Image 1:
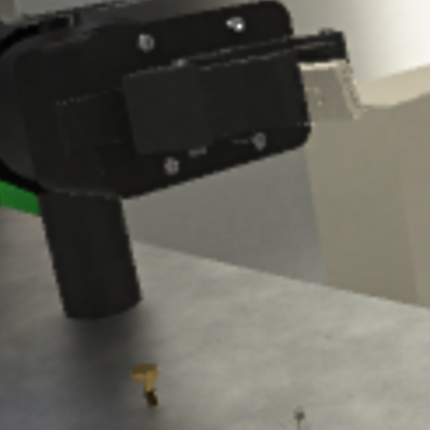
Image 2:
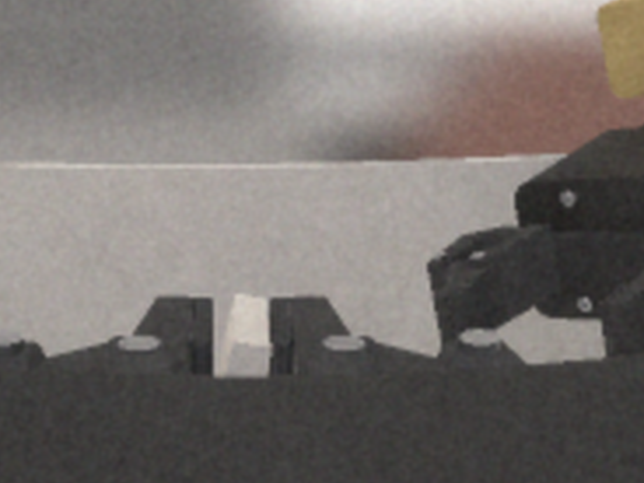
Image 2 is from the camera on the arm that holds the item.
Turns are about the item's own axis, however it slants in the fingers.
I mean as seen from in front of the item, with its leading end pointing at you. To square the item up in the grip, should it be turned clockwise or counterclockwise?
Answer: Clockwise
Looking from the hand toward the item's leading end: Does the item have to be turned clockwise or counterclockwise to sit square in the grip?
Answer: Counterclockwise
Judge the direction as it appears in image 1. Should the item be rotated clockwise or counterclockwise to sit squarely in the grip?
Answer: Clockwise
